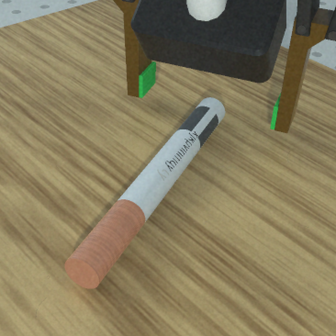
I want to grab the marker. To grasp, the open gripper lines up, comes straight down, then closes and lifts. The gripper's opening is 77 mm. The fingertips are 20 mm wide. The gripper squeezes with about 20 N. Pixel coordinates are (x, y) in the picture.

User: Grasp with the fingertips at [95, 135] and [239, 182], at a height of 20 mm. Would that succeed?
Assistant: No
